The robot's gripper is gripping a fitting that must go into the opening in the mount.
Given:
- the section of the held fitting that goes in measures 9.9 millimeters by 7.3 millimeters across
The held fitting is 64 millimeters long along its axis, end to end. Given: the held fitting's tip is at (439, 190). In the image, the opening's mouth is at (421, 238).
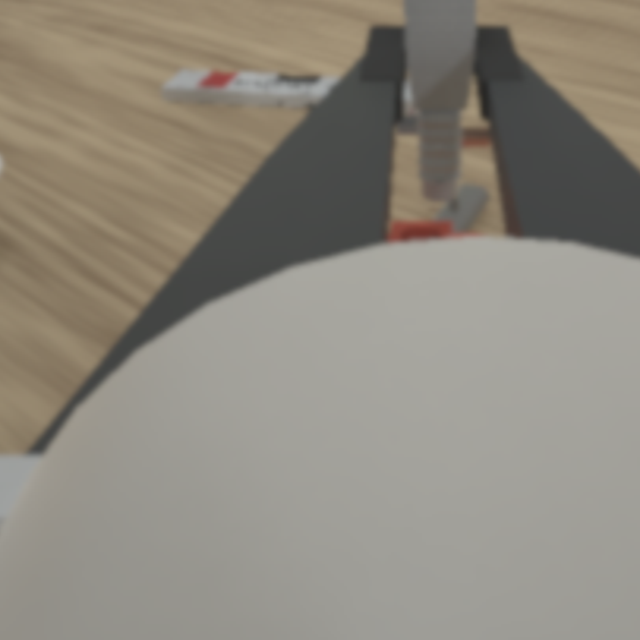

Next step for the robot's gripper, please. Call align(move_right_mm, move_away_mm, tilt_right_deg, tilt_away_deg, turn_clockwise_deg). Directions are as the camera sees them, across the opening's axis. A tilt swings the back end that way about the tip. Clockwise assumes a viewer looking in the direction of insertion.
align(-3.5, -6.2, 0, 0, 0)
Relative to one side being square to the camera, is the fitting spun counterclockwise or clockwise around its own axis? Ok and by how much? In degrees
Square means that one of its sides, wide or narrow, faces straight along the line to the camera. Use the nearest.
1° counterclockwise
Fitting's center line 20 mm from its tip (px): (439, 94)
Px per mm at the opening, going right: 5.2
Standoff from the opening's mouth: 6.9 mm
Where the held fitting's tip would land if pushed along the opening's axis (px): (439, 222)
